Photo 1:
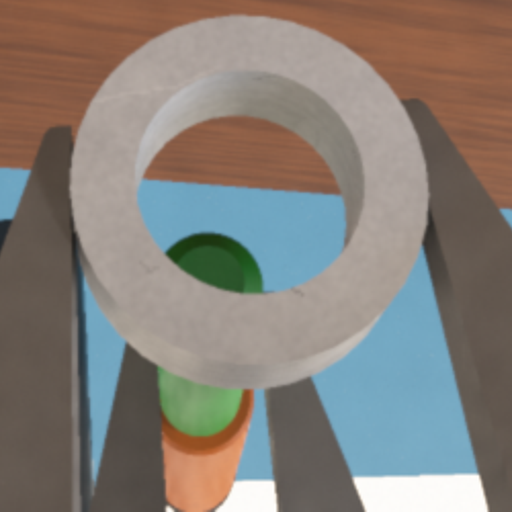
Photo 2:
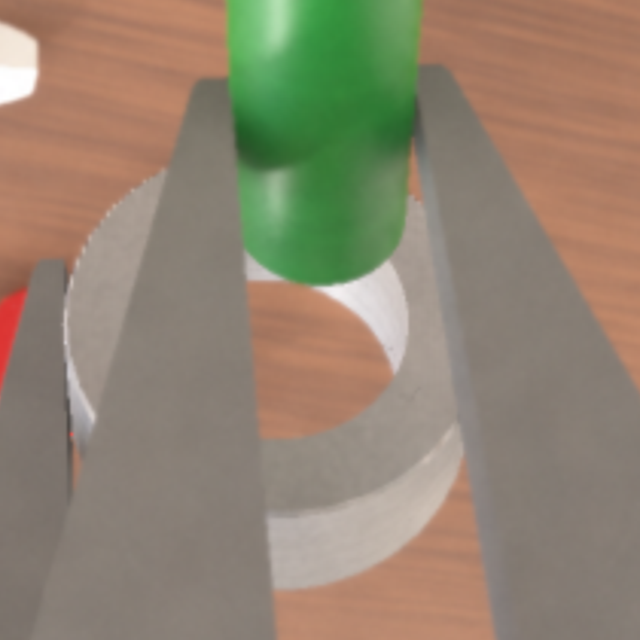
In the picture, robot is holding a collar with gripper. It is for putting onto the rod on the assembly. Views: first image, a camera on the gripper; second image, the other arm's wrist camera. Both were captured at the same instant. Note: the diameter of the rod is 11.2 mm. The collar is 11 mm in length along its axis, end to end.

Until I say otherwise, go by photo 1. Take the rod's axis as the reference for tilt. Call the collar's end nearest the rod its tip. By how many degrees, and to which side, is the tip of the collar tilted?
2° to the left

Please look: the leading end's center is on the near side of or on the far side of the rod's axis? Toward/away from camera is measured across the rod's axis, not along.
Far side

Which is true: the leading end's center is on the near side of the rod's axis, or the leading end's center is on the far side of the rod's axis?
Far side

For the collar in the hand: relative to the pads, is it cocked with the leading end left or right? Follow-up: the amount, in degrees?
2° left

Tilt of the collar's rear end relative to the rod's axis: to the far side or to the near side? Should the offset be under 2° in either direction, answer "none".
none

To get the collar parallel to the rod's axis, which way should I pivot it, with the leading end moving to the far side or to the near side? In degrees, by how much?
0°
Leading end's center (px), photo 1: (240, 215)
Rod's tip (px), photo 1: (208, 282)
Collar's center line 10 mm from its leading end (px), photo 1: (249, 178)
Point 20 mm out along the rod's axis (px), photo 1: (212, 218)
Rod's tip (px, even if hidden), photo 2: (318, 228)
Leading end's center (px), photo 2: (273, 312)
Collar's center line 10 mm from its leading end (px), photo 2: (269, 387)
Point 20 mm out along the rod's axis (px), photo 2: (315, 386)
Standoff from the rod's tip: 13.3 mm
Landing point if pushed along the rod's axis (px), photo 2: (272, 203)
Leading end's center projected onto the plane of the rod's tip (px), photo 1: (234, 257)

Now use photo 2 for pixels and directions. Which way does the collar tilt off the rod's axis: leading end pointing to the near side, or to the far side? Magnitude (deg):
1° to the far side
